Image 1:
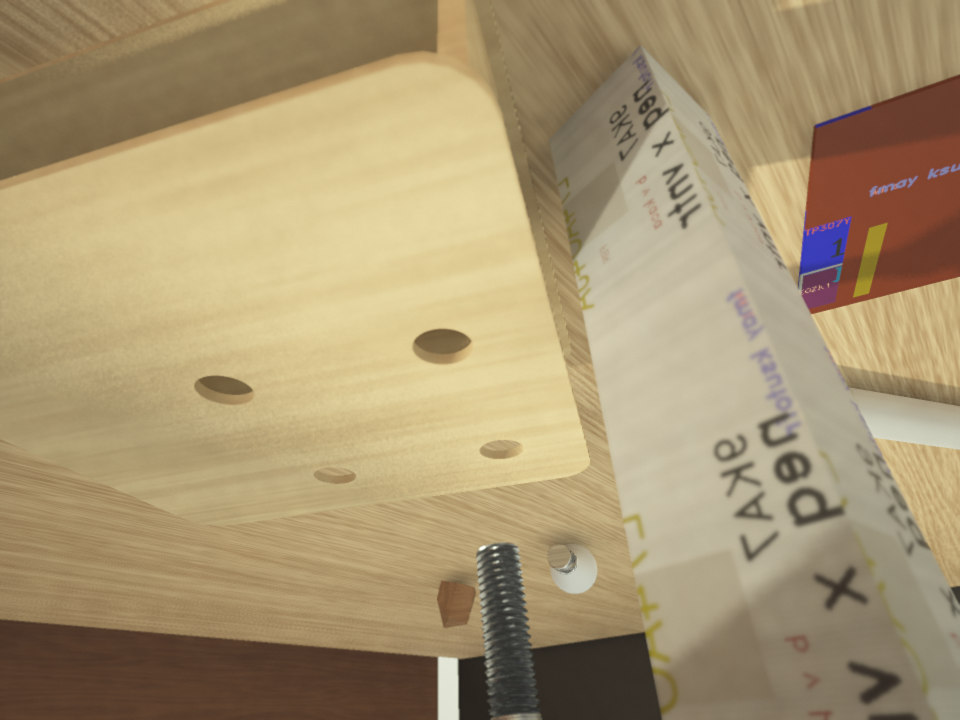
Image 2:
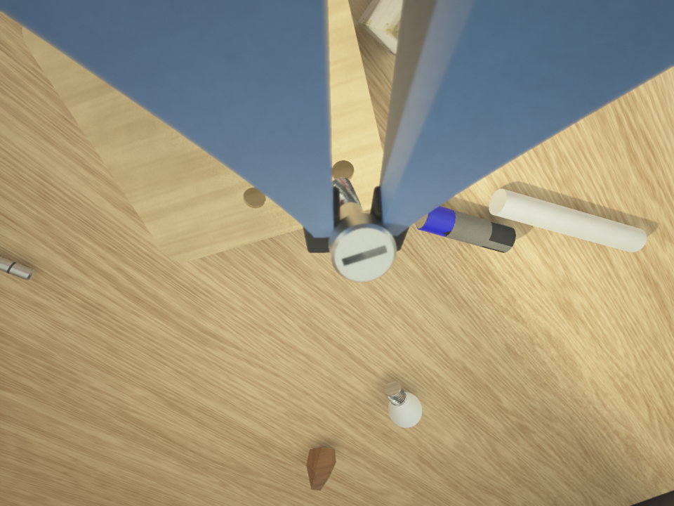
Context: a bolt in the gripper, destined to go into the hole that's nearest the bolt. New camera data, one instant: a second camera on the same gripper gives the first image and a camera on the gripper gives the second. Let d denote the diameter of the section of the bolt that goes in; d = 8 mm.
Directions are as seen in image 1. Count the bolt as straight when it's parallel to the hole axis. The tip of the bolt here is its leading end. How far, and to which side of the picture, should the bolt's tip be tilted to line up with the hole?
2.8° to the right

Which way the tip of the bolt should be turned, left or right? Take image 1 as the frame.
It should be turned to the right.

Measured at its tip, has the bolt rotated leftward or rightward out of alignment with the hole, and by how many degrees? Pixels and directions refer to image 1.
Leftward, 2.8°

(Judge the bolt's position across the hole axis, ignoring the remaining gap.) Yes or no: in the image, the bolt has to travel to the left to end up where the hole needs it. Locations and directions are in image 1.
No

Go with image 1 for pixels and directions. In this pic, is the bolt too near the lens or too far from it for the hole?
Too near

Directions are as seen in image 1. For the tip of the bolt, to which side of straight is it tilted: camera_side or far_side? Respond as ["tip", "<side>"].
["tip", "far_side"]

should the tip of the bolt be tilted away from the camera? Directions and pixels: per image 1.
no

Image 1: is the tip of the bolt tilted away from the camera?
yes
